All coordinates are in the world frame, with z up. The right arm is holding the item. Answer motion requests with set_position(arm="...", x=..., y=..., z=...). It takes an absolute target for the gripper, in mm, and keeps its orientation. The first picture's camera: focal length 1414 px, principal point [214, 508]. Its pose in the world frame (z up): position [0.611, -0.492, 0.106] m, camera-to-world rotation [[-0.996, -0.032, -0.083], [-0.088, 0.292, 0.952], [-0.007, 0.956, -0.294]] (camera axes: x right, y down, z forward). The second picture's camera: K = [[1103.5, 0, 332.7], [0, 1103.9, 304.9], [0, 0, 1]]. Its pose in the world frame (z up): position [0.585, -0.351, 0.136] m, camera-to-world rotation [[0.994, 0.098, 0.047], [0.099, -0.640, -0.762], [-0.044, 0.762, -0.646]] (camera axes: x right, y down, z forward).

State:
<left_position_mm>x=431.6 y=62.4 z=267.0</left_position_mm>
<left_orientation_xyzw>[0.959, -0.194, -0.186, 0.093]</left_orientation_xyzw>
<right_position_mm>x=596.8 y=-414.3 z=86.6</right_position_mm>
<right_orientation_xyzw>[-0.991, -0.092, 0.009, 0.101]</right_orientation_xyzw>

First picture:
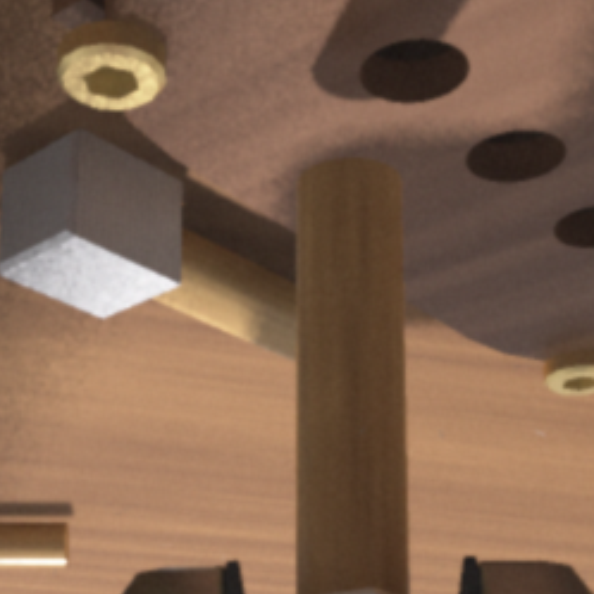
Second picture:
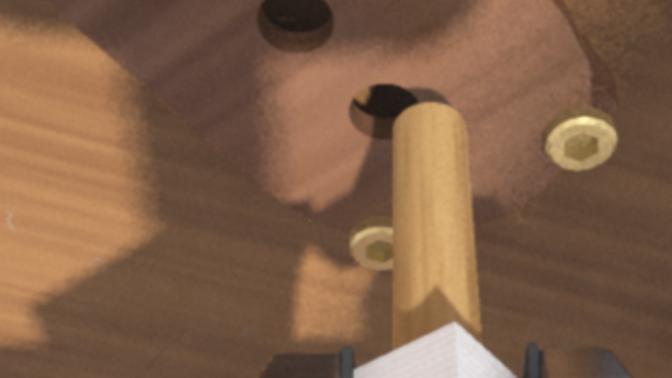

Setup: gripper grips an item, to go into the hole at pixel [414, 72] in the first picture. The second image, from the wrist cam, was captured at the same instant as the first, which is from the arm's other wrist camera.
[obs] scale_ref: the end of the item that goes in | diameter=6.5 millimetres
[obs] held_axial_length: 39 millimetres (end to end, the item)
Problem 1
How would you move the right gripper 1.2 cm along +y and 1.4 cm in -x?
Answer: set_position(arm="right", x=582.8, y=-402.3, z=86.6)
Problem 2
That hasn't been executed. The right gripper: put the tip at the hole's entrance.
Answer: set_position(arm="right", x=593.2, y=-417.6, z=80.5)
